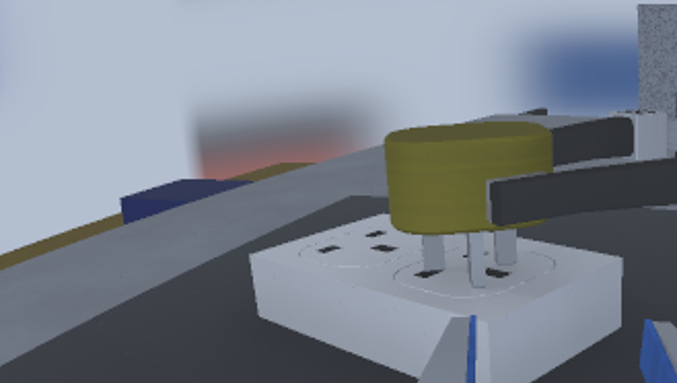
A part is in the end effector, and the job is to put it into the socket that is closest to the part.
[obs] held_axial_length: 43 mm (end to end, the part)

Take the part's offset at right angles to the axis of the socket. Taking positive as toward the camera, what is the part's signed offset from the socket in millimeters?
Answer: +7.9 mm
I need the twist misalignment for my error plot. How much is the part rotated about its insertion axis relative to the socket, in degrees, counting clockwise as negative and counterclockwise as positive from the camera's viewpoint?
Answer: -41°
